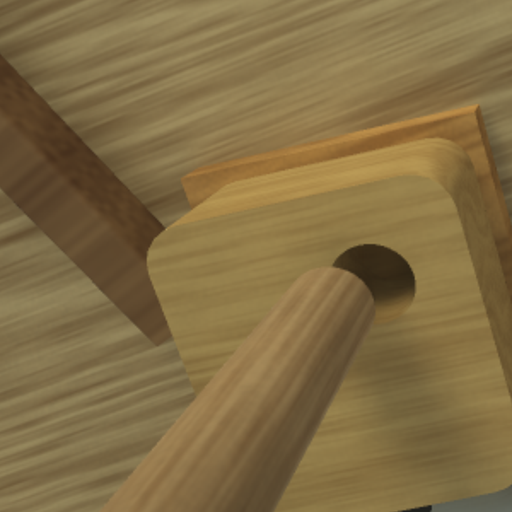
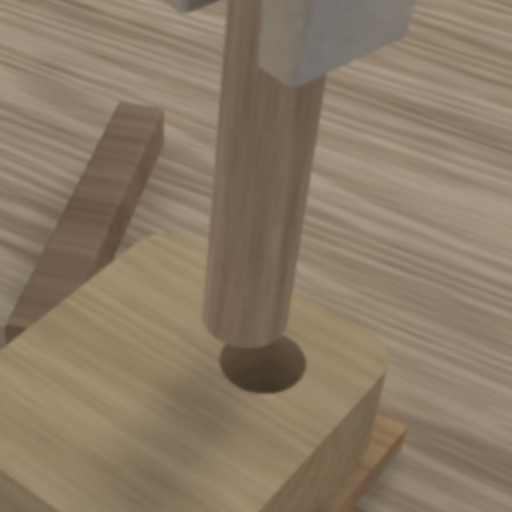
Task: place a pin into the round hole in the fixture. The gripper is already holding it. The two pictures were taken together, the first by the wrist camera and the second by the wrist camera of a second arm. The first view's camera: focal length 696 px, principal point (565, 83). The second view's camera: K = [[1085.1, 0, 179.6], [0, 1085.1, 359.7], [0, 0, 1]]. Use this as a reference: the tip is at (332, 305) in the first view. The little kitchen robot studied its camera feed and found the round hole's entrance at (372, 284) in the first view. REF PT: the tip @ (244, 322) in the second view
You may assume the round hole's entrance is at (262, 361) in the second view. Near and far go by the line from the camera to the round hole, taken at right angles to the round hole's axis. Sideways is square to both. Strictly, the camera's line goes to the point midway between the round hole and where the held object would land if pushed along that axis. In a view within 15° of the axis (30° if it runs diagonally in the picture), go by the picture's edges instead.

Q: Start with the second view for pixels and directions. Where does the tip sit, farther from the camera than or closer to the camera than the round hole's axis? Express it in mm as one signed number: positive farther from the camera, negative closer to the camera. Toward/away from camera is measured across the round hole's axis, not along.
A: 2.3
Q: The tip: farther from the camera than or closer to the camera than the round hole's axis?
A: Farther
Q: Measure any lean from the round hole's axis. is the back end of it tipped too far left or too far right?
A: right
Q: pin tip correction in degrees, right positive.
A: 2
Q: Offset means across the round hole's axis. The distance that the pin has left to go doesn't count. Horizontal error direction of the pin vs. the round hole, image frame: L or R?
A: L
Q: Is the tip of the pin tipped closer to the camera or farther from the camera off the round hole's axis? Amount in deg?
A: Closer, 1°
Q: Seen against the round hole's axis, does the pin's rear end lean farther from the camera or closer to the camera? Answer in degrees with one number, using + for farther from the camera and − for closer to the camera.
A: 1
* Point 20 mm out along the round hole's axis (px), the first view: (319, 378)
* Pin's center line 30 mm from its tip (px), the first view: (213, 481)
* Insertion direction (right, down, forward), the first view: [0.00, -0.21, 0.98]
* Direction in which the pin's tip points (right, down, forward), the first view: [0.00, -0.17, 0.98]
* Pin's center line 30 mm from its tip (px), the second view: (267, 129)
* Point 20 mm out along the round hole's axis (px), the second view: (274, 247)
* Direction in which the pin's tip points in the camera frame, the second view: [-0.04, 0.69, 0.72]
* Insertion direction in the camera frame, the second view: [-0.01, 0.68, 0.73]
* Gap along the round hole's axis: 4.7 mm
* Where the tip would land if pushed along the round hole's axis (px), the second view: (242, 346)
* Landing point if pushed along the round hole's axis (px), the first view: (344, 287)
